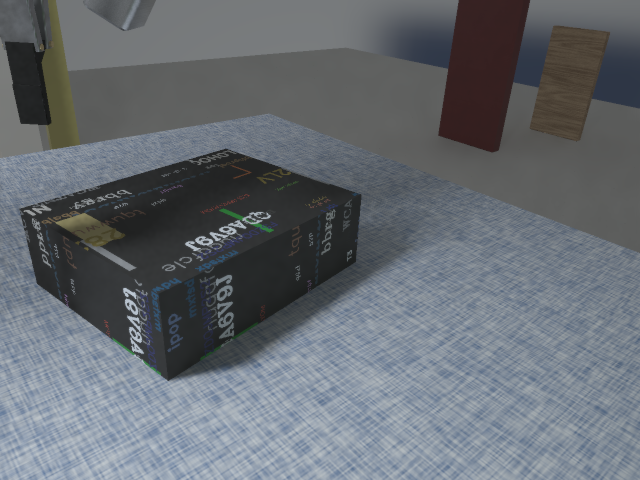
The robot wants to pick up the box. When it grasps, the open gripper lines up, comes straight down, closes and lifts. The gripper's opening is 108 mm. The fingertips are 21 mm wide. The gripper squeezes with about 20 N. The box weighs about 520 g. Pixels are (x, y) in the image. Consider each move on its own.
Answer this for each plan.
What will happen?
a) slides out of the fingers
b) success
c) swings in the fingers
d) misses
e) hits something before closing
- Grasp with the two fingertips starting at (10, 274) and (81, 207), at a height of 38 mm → a
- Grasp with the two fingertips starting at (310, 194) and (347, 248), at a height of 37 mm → a
